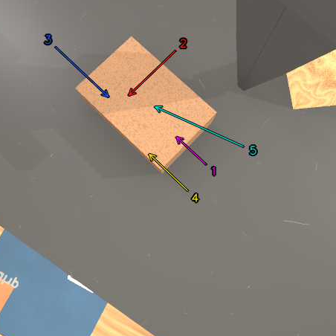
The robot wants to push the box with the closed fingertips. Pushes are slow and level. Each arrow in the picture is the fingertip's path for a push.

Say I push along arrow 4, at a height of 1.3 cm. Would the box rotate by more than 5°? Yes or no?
Yes
